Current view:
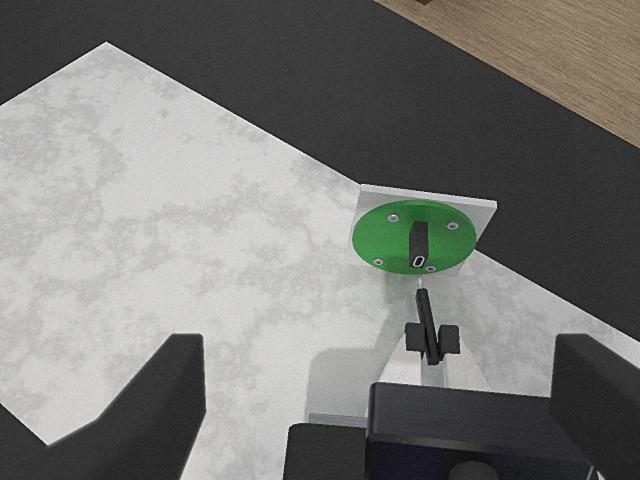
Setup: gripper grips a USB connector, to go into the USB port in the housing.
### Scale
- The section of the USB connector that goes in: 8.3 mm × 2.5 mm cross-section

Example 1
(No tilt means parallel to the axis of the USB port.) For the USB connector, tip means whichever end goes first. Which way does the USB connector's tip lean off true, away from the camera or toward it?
Toward
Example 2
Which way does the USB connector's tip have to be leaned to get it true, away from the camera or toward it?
Away
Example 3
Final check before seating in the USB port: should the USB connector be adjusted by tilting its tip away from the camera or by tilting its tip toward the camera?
It should be adjusted by tilting its tip 2° away from the camera.
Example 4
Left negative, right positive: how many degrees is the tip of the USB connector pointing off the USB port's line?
-8°
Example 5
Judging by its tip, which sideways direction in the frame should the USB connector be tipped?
Right
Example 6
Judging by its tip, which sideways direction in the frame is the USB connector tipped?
Left
